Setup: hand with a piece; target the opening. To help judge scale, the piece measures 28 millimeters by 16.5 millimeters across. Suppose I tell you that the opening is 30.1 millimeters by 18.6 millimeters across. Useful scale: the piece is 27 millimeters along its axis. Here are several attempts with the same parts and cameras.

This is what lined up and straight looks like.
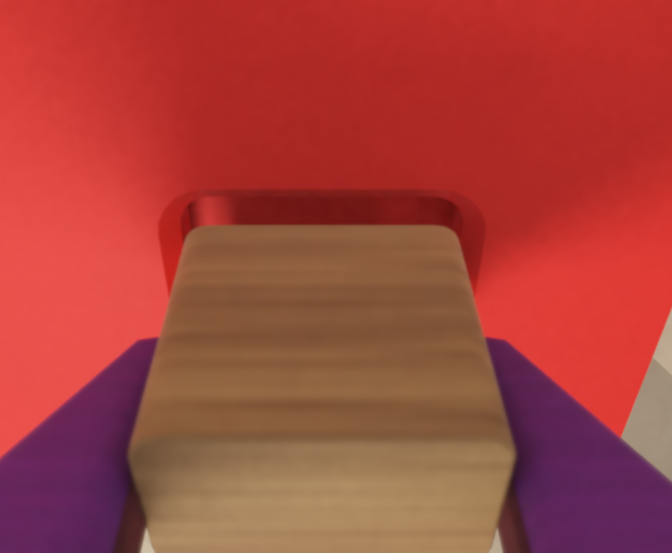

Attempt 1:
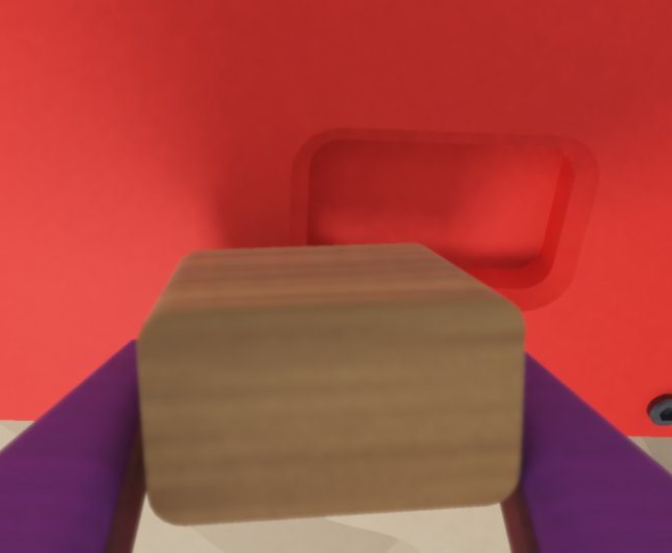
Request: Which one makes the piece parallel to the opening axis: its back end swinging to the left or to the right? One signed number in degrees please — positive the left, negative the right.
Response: 8
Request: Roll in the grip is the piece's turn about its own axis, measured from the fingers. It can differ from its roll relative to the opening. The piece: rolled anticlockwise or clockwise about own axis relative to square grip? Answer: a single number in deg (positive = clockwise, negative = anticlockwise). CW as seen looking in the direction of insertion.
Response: -1
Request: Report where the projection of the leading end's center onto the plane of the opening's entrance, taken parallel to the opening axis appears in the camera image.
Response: (309, 281)
